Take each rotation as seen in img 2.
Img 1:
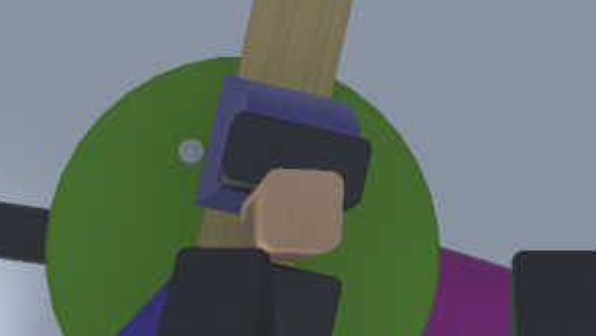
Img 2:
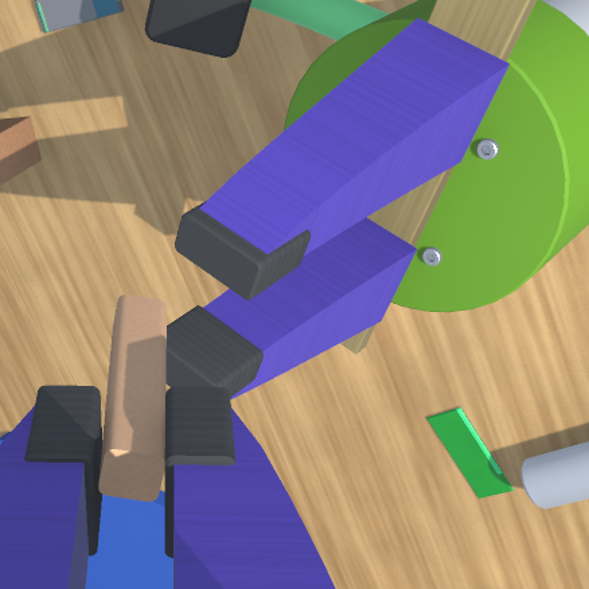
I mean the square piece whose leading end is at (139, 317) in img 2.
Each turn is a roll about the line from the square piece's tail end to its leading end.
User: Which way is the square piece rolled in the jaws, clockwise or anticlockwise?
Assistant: clockwise
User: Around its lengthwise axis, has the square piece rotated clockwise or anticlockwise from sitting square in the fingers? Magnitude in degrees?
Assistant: clockwise, 10.1°
